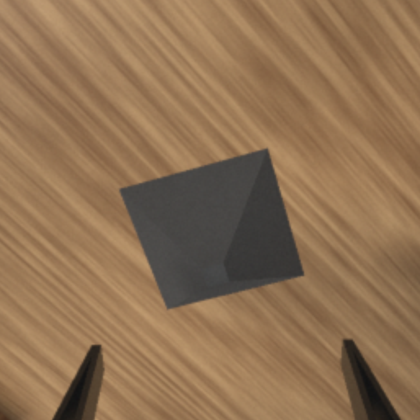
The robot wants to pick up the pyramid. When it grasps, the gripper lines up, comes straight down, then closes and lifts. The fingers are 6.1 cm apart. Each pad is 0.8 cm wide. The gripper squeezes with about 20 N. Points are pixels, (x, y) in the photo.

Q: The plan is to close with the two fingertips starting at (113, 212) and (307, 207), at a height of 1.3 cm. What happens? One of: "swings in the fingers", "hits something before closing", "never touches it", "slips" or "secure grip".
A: slips
